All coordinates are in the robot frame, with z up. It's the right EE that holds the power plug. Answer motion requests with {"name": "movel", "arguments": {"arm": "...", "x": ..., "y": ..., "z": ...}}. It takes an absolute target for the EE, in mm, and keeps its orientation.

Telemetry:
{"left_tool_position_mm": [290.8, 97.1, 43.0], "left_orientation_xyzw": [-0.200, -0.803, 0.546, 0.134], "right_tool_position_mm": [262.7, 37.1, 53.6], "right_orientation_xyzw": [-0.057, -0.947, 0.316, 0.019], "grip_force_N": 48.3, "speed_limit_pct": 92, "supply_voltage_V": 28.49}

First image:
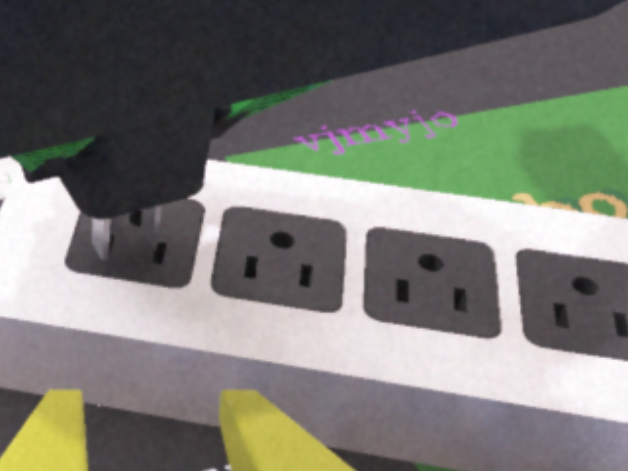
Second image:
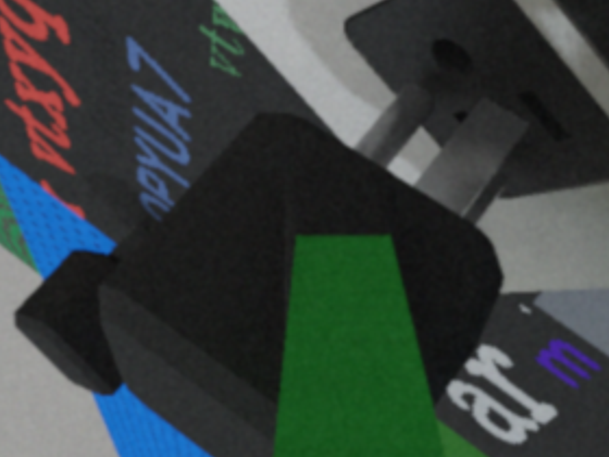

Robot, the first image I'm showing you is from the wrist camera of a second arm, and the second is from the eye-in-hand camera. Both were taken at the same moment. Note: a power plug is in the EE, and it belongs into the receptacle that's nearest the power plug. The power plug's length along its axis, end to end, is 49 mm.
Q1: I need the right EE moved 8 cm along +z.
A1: {"name": "movel", "arguments": {"arm": "right", "x": 262.7, "y": 37.1, "z": 133.6}}
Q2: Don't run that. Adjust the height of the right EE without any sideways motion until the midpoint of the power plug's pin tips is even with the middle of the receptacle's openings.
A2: {"name": "movel", "arguments": {"arm": "right", "x": 262.7, "y": 37.1, "z": 52.2}}
